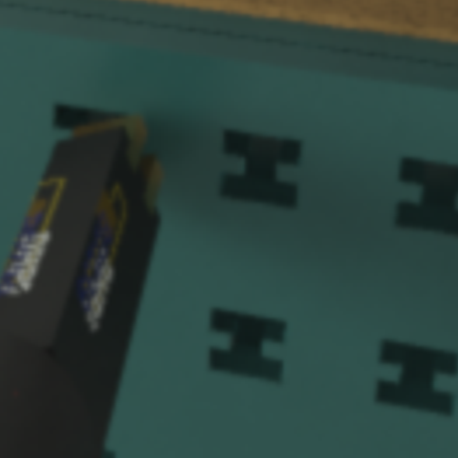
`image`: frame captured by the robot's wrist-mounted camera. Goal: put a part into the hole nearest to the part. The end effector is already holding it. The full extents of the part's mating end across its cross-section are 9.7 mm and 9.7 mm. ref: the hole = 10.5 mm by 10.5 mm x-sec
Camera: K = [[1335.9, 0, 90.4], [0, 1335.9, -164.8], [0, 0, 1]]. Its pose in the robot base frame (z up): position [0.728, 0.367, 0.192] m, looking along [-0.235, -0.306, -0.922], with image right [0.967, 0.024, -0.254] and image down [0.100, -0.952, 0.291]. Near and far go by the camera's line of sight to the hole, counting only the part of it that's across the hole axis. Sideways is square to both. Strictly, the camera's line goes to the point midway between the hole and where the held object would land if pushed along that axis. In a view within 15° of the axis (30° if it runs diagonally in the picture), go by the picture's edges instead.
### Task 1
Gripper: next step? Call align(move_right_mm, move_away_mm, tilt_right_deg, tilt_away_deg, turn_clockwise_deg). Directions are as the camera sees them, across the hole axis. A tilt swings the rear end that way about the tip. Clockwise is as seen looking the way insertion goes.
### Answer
align(-4.0, 2.0, -4, 0, 22)
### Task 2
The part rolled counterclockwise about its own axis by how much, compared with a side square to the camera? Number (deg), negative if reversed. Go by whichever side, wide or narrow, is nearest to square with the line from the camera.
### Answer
36
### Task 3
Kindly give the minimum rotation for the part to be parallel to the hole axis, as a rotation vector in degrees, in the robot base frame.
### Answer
[-1, -4, 0]
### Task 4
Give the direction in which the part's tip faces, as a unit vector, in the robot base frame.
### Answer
[-0.06, 0.02, -1.00]
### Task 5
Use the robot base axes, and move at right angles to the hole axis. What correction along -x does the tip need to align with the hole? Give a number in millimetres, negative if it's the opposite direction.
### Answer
4
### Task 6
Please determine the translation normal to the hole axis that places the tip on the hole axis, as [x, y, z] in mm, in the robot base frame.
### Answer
[-4.5, -0.4, 0.0]
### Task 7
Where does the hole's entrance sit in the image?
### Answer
[90, 143]
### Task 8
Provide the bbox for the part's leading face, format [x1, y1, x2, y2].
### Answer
[78, 114, 160, 182]
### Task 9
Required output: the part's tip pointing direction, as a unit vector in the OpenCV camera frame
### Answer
[0.20, -0.31, 0.93]
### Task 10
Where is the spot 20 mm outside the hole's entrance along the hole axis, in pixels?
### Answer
[49, 223]
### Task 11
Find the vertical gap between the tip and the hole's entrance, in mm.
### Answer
1 mm
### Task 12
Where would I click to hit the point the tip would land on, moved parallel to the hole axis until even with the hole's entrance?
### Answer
[121, 145]
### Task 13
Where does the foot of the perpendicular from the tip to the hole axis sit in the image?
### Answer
[88, 146]
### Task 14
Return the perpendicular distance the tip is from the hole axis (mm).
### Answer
4 mm
